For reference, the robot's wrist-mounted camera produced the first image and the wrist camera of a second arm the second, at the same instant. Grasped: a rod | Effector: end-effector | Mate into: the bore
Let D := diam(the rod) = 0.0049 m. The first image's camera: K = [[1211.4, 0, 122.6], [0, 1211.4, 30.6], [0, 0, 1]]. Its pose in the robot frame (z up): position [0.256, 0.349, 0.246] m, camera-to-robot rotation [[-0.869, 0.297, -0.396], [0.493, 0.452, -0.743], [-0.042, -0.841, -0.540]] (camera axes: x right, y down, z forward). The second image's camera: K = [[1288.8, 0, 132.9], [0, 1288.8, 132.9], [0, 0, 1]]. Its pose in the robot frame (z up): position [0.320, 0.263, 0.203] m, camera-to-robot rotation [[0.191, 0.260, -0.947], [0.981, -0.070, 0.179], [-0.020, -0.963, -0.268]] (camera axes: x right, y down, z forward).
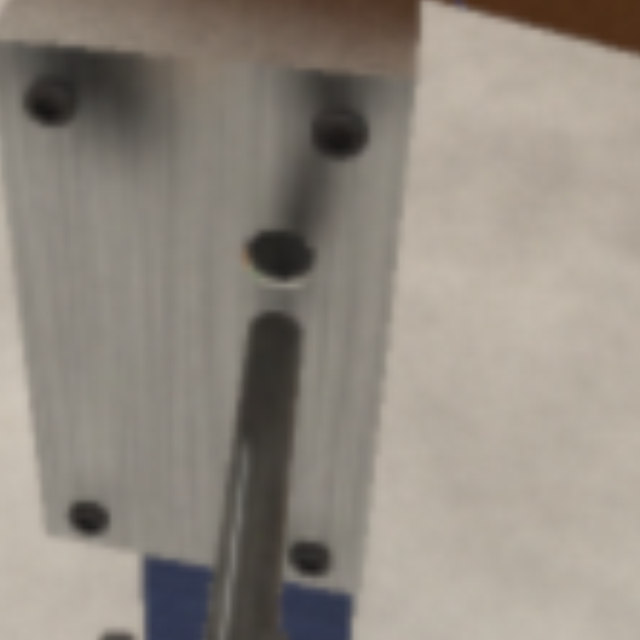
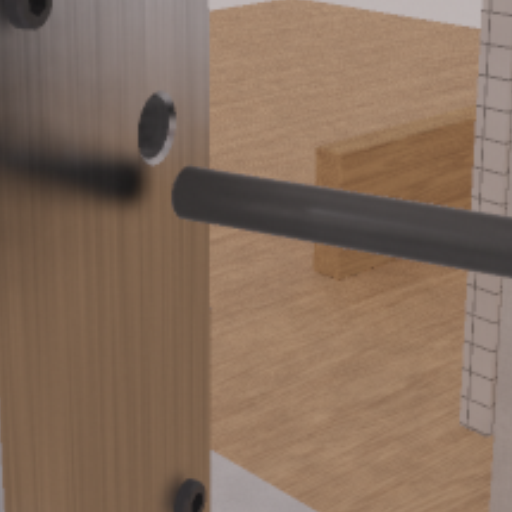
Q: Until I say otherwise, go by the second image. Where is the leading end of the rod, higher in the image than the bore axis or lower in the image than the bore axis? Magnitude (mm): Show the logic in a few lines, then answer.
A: Leading end at [181, 191], bore at [157, 128]
Gap along the axis ≈ 2.4 mm
Pushed straight in, it lands at [159, 187]
Its miss has a component of 58.7 px toward the bottom of the picture
Scale that way ≈ 10.84 px/mm
Offset = 58.7 / 10.84 = 5.4 mm
Answer: lower, 5.4 mm
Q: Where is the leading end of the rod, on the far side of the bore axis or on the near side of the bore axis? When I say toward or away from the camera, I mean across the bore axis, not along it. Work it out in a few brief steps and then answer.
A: The second image: leading end at [181, 191], bore at [157, 128]
The first image: leading end at [276, 327], bore at [279, 260]
Let g be the gap along the axis, d the offset away from the second image's camera, and s the offset downward in the second image
s ≈ 5.4 mm
In the second image it looks 3.0 mm out along the axis: 0.87 g + 0.5 d - 0.01 s = 3.0
In the first image it looks 0.8 mm across the axis (right is positive): 0.97 d - 0.23 s = 0.8
Solving: g = 2.3 mm, d = 2.1 mm
Answer: far side
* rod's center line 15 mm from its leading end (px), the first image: [259, 471]
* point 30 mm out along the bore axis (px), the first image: [223, 568]
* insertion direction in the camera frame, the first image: [0.23, -0.53, 0.81]
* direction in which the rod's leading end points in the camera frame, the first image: [0.19, -0.55, 0.81]
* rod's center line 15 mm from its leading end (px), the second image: [335, 217]
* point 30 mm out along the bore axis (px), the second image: [480, 174]
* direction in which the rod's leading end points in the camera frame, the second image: [-0.87, -0.13, 0.48]
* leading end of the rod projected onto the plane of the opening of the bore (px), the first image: [279, 308]
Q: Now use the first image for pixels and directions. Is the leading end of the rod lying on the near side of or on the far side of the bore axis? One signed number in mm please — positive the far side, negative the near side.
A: 5.8
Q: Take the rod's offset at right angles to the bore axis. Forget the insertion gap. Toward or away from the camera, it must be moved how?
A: Toward the camera
